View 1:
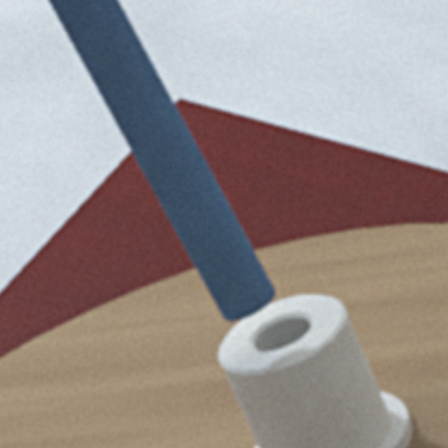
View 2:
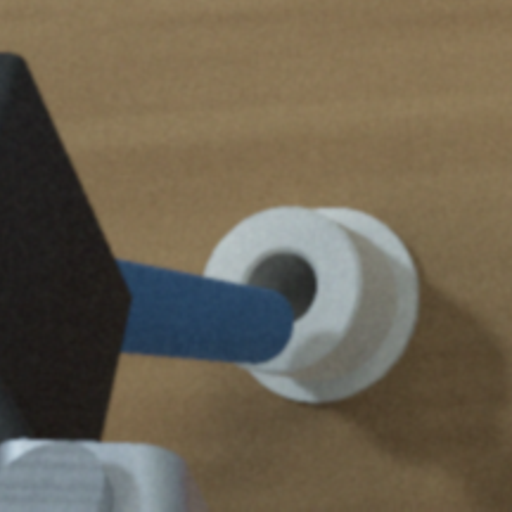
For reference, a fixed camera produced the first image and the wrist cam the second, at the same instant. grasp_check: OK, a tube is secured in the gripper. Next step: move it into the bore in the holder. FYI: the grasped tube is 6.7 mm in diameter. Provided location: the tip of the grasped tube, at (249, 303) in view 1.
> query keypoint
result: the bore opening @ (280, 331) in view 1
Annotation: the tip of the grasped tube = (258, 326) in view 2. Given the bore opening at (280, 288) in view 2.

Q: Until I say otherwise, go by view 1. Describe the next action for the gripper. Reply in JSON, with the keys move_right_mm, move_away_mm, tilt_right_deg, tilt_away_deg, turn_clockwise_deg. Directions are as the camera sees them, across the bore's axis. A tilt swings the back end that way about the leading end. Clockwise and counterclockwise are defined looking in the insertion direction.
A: {"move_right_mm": 2.0, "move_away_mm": 3.4, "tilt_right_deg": 5, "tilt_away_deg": -2, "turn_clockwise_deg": 0}
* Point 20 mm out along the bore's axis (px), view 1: (217, 184)
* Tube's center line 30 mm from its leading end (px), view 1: (126, 79)
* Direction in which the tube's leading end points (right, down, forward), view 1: [0.45, 0.82, 0.35]
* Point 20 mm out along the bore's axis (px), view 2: (210, 266)
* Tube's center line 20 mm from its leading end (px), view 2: (160, 312)
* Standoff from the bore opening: 0.007 m
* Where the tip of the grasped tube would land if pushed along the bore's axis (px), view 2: (279, 331)
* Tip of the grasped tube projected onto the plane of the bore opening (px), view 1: (270, 351)
